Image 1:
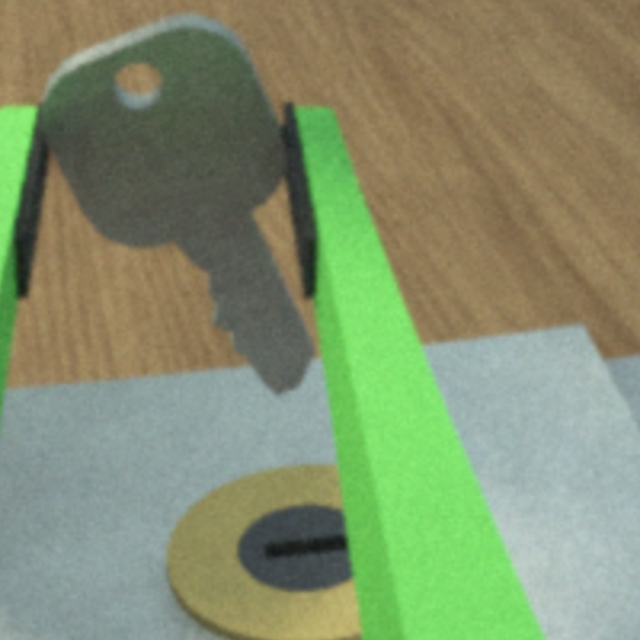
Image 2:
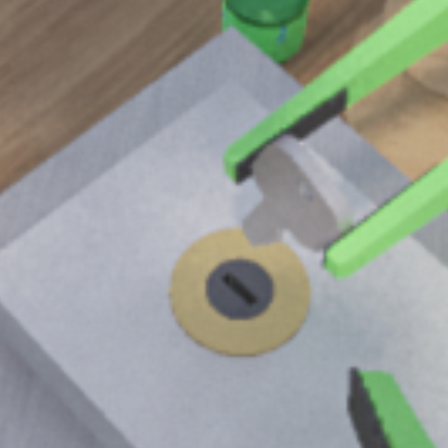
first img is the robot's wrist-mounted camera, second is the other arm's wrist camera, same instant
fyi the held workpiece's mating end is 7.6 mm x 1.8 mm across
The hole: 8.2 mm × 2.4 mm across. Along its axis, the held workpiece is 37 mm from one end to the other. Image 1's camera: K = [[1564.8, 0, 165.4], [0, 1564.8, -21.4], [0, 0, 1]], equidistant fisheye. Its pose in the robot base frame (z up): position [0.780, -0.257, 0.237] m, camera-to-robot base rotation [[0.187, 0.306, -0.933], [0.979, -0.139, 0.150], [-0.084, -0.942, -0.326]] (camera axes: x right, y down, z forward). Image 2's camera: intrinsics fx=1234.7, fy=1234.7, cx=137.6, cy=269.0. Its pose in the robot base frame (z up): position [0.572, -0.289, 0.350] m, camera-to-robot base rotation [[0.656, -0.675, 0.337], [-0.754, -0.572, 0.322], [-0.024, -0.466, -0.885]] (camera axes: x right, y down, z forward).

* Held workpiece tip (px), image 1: [286, 386]
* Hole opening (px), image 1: [306, 547]
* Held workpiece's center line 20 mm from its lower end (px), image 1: [201, 210]
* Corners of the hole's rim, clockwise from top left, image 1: [263, 544], [345, 534], [349, 549], [266, 559]
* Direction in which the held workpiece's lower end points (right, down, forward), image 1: [0.40, 0.86, 0.31]
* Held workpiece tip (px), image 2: [252, 239]
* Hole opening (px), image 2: [239, 289]
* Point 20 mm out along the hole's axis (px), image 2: [245, 238]
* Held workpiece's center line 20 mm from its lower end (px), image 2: [285, 209]
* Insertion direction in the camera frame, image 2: [0.02, 0.47, 0.88]
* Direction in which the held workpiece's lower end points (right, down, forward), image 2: [-0.18, 0.23, 0.96]
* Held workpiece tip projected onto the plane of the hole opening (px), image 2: [246, 290]
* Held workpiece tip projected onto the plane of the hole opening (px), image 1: [296, 553]
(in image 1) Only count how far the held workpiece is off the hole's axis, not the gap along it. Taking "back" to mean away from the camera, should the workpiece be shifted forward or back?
back
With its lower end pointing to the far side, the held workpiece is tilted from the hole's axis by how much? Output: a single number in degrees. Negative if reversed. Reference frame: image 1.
+1.4
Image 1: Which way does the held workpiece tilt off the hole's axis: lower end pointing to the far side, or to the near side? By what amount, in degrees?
1.4° to the far side
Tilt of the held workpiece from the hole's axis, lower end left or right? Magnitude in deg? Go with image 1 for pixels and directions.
18.6° right
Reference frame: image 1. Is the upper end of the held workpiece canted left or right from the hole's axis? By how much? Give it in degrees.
18.6° left
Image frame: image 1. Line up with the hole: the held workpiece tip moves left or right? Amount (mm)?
1.0 mm right
